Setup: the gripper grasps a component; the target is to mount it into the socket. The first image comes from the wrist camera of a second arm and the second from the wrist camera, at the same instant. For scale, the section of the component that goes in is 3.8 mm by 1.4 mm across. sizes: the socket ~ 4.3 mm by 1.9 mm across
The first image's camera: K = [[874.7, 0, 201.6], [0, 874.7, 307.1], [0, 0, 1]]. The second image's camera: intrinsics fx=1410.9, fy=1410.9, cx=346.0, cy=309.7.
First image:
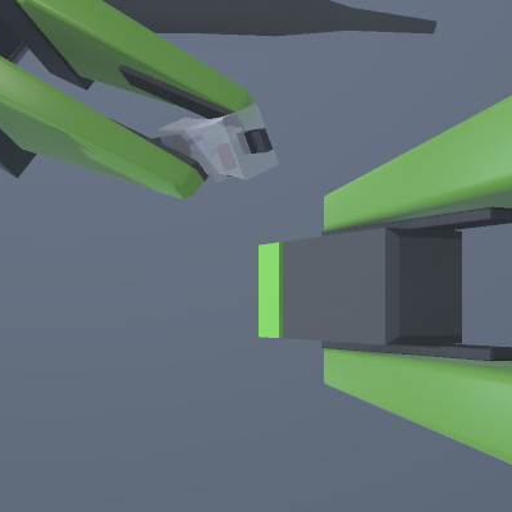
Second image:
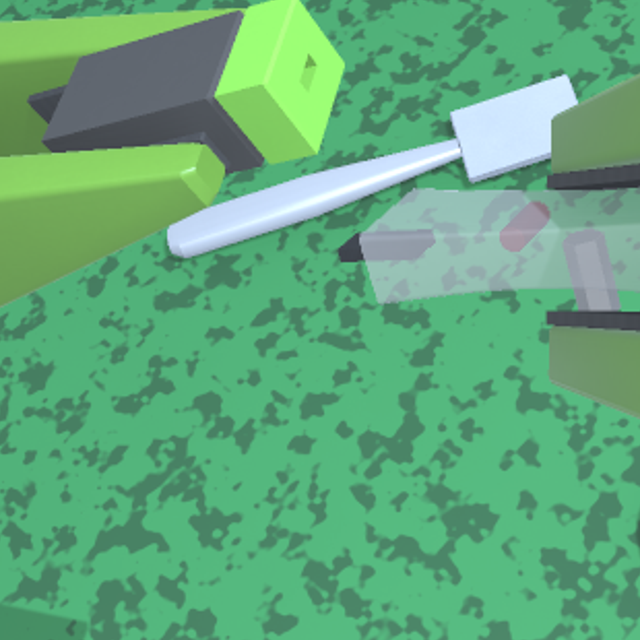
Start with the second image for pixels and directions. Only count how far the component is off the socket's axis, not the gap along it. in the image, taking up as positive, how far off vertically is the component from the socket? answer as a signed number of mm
-18 mm
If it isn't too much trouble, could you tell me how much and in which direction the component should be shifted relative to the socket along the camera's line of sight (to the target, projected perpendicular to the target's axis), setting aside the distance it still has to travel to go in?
18 mm away from the camera
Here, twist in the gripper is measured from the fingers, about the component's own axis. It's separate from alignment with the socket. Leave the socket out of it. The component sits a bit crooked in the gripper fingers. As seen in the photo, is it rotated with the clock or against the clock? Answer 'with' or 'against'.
against
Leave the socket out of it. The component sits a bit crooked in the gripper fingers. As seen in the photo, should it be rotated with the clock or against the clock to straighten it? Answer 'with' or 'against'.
with
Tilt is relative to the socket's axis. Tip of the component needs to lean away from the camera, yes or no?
No
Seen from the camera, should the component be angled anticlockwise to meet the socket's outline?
Yes
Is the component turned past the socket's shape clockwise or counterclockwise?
clockwise
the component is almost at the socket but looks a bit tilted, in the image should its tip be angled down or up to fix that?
its tip should be angled down.
